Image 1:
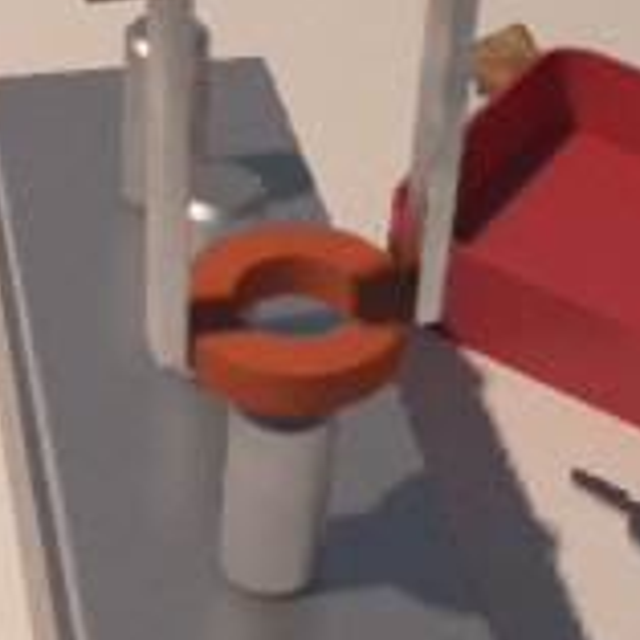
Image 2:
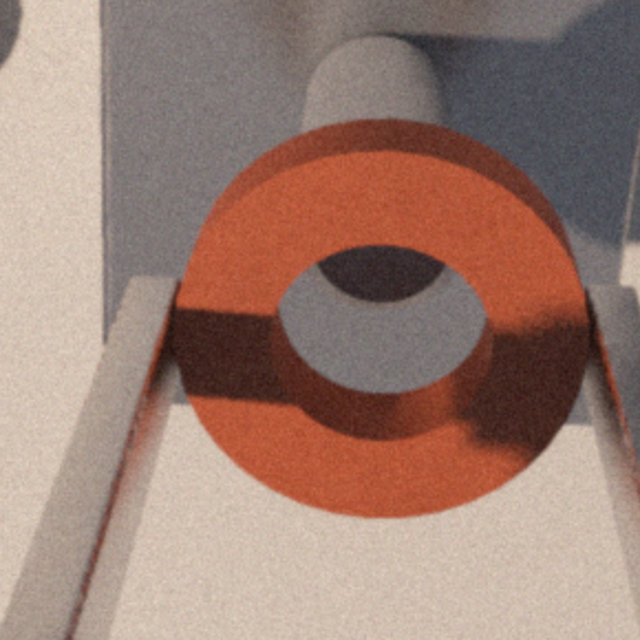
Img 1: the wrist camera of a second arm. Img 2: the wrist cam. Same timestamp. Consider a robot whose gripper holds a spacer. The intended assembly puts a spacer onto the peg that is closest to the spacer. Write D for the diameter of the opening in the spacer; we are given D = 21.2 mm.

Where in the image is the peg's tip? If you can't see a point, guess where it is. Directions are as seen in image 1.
(286, 386)
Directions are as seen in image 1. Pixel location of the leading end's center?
(293, 335)
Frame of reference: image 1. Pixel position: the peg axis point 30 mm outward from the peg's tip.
(298, 255)
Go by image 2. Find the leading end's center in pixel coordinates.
(383, 302)
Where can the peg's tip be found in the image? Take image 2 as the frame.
(382, 239)
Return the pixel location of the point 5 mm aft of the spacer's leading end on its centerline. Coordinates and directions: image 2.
(382, 325)
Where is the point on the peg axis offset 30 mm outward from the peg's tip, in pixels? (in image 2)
(387, 376)
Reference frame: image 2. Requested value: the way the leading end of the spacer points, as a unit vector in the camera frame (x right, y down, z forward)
[0.02, -0.40, 0.92]
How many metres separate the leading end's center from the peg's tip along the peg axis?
0.013 m
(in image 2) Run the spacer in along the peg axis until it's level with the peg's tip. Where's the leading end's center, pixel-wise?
(381, 248)
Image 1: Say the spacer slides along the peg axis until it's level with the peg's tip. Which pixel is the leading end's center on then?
(287, 390)
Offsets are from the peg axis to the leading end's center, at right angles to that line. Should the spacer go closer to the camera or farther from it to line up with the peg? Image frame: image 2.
Closer
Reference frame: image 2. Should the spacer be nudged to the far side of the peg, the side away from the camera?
No
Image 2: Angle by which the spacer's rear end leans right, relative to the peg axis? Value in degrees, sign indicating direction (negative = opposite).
-2
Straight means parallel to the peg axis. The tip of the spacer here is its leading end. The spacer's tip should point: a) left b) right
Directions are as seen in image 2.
a
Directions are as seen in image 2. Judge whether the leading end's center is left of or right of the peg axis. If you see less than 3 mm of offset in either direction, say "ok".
ok
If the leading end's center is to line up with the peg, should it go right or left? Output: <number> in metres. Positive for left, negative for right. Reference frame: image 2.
0.000
